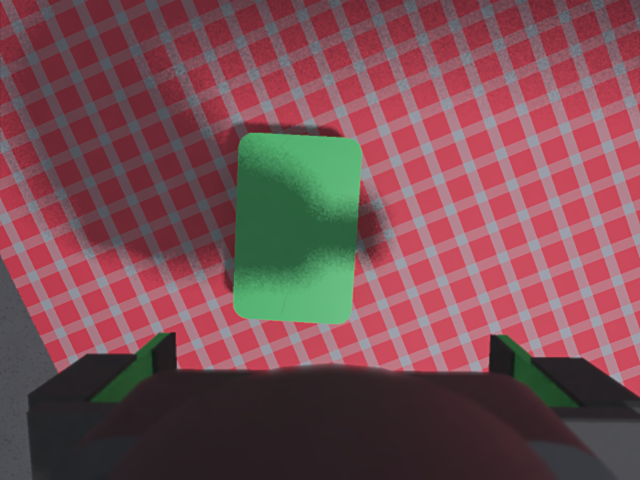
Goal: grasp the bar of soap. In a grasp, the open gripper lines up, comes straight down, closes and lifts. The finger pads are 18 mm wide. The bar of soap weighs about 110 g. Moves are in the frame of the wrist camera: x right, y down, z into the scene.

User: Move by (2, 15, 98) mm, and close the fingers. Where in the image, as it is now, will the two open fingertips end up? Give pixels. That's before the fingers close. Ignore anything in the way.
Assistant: (236, 339) and (424, 340)

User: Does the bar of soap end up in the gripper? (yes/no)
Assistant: no
